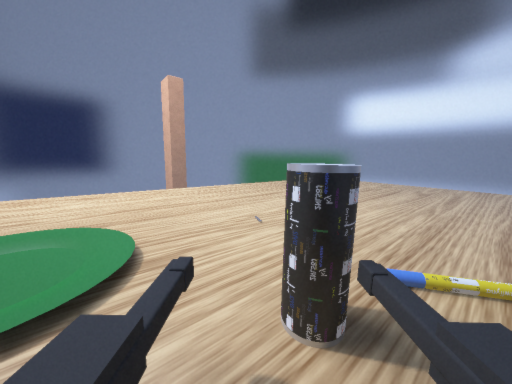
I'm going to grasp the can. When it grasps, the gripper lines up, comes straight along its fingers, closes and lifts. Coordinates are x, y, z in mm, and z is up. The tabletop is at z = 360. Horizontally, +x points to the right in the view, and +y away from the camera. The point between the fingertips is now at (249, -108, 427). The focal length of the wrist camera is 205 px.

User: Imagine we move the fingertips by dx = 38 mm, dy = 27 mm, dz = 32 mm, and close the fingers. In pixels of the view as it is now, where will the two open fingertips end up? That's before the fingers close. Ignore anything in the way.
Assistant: (253, 209) and (393, 212)

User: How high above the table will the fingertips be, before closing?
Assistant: 99 mm

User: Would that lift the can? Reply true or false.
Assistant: true

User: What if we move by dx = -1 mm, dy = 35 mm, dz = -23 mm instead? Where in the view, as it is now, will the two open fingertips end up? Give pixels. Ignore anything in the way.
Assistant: (206, 270) and (333, 273)

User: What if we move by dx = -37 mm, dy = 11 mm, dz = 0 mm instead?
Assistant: (146, 257) and (297, 260)

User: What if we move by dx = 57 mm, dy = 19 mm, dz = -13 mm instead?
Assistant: (277, 270) and (418, 273)

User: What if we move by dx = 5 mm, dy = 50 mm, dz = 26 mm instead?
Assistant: (215, 209) and (337, 211)

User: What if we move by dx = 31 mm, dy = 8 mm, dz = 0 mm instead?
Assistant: (241, 261) and (396, 265)

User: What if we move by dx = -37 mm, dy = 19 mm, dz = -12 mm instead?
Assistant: (152, 268) and (294, 271)

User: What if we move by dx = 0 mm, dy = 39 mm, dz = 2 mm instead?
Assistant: (208, 240) and (335, 243)

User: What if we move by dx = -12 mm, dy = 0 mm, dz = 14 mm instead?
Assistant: (173, 245) and (340, 248)
